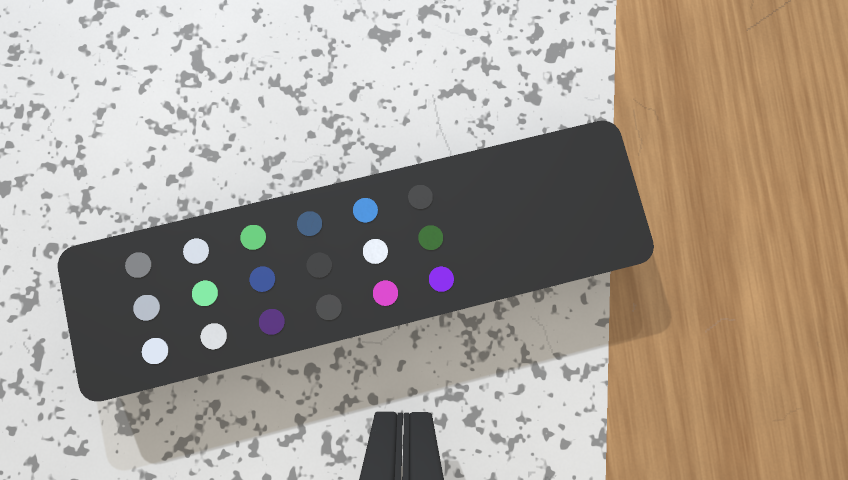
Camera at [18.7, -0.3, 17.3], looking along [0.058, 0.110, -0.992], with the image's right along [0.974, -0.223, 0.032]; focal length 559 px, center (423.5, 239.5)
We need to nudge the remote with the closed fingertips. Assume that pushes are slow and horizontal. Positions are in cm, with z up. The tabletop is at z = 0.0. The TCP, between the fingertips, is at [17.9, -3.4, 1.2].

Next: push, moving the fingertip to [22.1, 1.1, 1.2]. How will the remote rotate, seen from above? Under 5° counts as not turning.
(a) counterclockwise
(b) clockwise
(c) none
a
